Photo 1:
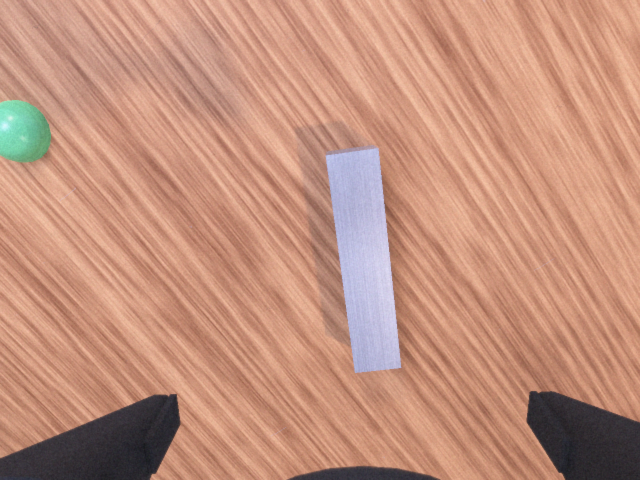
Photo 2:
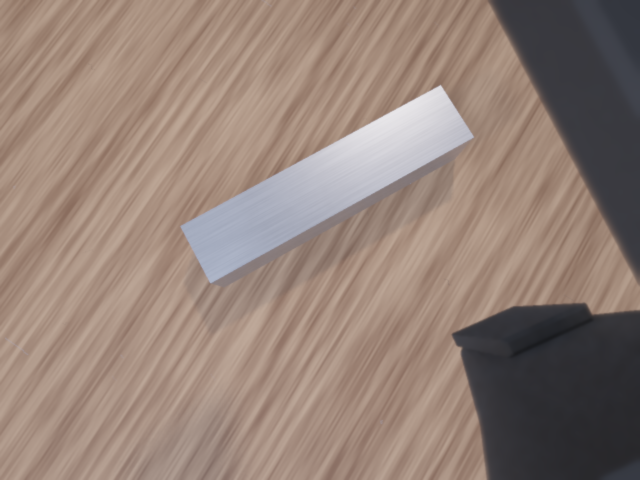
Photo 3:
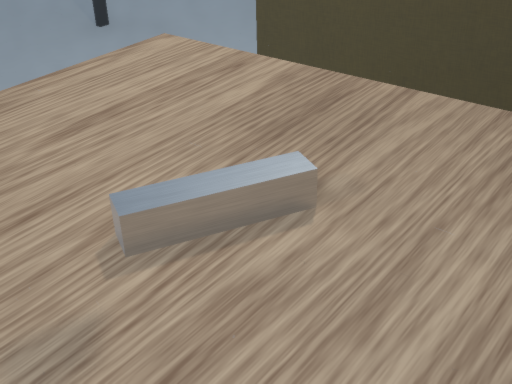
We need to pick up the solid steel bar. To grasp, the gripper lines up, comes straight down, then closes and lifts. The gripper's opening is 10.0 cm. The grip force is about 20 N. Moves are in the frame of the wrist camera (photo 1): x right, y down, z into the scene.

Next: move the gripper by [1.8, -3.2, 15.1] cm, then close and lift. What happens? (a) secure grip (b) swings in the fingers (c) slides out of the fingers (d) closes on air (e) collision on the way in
a
